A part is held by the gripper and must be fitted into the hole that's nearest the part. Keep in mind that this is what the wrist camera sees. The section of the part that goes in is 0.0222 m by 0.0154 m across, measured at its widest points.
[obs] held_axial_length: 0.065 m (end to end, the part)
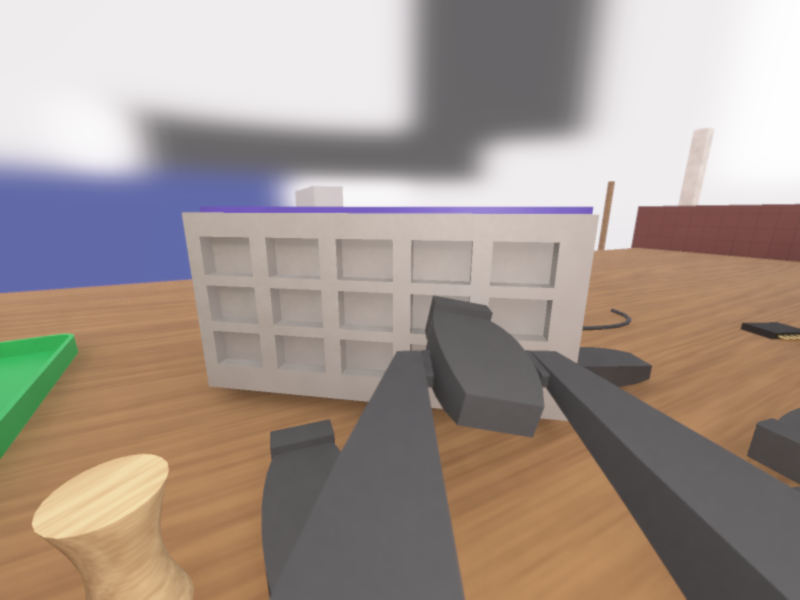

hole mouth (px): (439, 315)
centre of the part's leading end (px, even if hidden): (454, 317)
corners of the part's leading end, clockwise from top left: (433, 295), (484, 305), (475, 337), (426, 328)
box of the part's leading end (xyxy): [426, 295, 484, 337]
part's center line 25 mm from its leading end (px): (466, 342)
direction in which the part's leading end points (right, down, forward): [0.00, -0.30, 0.96]
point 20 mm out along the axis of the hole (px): (436, 331)
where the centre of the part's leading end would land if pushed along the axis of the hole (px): (455, 315)
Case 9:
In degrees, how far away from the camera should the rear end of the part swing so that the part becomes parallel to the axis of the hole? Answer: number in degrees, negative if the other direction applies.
-2
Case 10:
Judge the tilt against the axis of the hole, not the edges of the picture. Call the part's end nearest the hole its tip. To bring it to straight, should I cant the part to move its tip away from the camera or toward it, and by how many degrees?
Tip away from the camera, 2°
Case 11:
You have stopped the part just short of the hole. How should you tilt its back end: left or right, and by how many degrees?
Left, 10°
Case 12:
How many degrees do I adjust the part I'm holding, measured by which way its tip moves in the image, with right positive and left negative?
10°
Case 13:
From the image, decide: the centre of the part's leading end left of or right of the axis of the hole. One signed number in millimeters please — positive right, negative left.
6.6
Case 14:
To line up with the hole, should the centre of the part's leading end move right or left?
left
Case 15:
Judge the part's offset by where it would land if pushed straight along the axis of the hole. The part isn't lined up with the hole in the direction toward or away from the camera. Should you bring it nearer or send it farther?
Farther
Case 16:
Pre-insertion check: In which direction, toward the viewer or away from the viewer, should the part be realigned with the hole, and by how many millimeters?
Away from the viewer, 0.7 mm
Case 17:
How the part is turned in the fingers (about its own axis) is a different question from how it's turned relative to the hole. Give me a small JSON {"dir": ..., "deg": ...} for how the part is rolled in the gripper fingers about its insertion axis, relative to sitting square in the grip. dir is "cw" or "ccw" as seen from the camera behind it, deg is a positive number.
{"dir": "cw", "deg": 11}
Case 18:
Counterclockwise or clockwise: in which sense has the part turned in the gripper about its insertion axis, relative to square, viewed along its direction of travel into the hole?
Clockwise
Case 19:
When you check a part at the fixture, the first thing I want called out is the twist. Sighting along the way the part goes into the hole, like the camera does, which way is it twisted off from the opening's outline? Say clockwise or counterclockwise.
clockwise
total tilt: 10°
